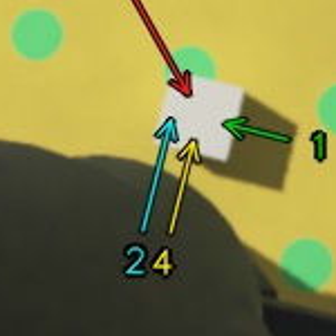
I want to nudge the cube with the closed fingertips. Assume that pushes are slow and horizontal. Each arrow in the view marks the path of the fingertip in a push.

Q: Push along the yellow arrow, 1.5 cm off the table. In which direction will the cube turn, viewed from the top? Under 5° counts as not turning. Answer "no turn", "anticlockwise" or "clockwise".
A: no turn
